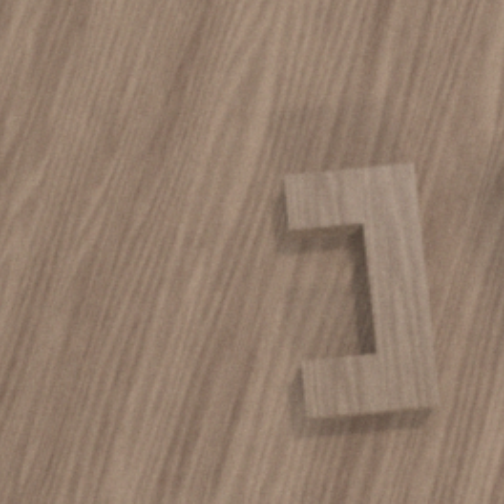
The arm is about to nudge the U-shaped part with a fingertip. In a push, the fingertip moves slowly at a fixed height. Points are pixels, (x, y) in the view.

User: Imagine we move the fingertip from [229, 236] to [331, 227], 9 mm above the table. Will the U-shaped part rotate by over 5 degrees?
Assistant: Yes.
